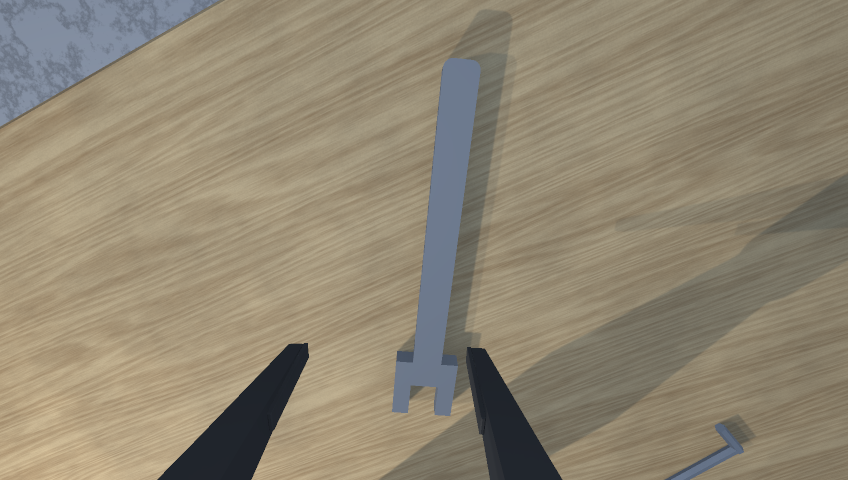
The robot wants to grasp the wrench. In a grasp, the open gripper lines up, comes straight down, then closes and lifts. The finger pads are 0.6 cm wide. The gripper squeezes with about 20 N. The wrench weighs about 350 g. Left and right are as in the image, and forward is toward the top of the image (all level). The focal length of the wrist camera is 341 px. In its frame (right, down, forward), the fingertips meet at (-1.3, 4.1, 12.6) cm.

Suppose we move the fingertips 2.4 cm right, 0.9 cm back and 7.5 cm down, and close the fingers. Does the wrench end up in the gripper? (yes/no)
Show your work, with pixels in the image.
Open fingertips: (392, 281) and (491, 284)
Their height above the table: 0.6 cm
Way in: clear.
The fingers overlap it by 0.4 cm from their tips.
Width at the pads: 1.7 cm
Once gripped, the pads press on it head-on.
Weight: about 350 g
Center of mass: (436, 280), 0.2 cm horizontally from the middle of where it's gripped
The pads can hold that.
Answer: yes

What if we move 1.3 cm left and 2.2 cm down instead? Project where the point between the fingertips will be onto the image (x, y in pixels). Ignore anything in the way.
(362, 319)

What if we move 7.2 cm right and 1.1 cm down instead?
(569, 332)
